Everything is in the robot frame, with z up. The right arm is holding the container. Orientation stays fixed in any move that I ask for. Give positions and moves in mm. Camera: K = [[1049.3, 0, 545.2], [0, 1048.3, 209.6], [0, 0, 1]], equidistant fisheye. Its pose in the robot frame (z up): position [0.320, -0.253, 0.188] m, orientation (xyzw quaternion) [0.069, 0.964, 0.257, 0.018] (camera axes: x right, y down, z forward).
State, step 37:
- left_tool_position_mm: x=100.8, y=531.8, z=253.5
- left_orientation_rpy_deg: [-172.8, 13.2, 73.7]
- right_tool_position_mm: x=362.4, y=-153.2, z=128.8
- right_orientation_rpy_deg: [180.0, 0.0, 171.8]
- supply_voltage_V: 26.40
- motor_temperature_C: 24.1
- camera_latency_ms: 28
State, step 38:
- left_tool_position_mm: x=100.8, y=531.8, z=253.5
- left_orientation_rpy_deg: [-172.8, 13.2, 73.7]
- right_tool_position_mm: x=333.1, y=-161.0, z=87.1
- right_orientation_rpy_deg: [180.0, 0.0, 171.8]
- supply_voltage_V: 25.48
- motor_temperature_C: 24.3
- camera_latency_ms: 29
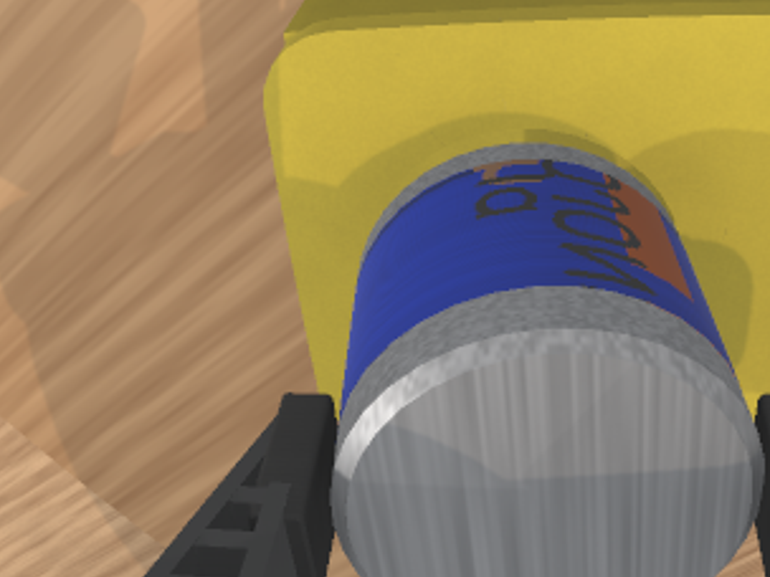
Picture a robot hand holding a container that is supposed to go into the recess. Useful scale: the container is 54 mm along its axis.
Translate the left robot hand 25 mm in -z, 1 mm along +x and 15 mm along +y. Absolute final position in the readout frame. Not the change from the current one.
x=101.8, y=546.8, z=228.5
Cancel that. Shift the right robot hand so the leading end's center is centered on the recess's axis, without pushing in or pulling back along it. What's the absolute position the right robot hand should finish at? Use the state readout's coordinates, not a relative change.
x=333.6, y=-155.5, z=87.1
